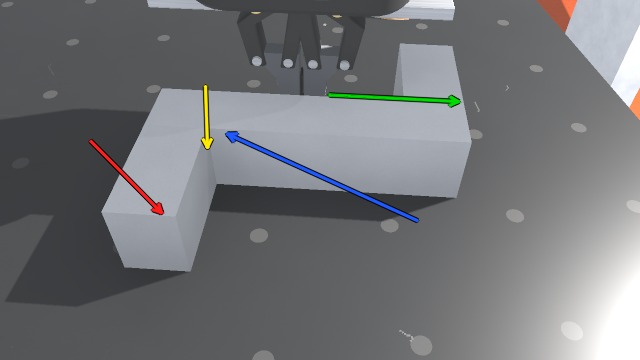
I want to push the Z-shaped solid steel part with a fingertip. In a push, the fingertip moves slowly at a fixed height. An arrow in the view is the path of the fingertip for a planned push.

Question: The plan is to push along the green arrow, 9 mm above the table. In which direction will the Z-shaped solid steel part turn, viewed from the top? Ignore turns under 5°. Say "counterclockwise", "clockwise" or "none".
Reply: clockwise

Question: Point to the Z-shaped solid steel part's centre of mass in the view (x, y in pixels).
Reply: (308, 142)
